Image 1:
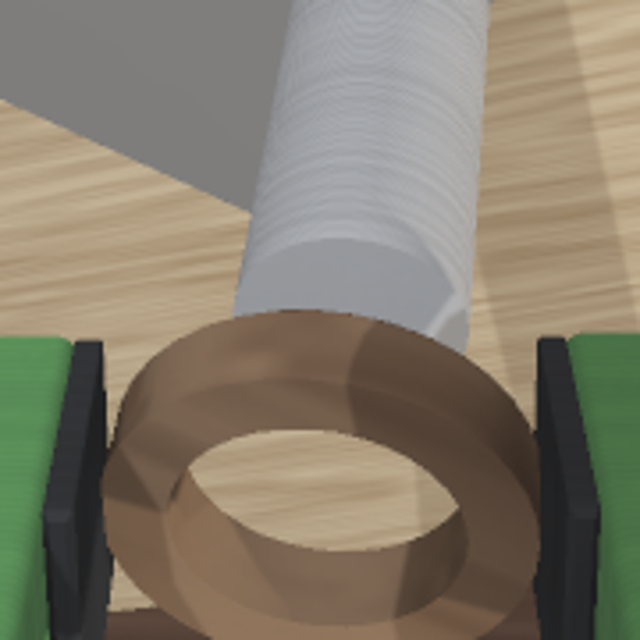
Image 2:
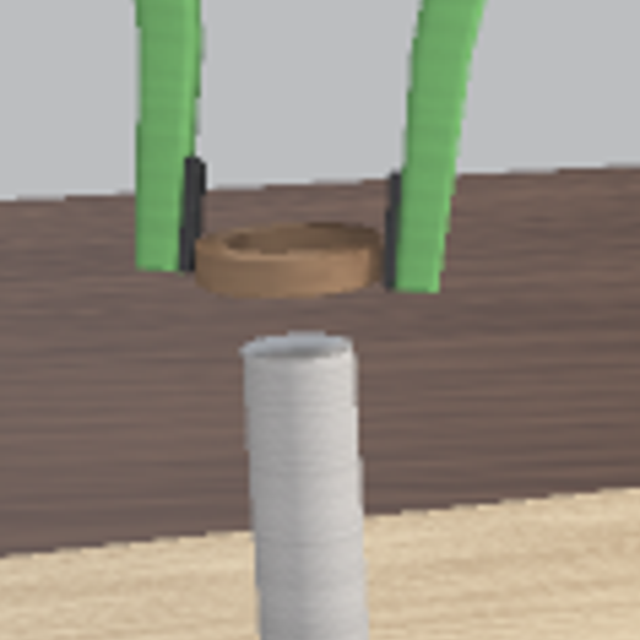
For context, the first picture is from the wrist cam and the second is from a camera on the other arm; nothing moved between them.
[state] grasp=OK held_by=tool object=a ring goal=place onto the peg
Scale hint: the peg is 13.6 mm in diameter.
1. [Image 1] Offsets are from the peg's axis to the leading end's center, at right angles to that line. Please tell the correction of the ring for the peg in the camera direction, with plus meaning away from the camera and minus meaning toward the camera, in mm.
-1 mm
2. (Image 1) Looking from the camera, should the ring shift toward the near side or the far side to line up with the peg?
Near side
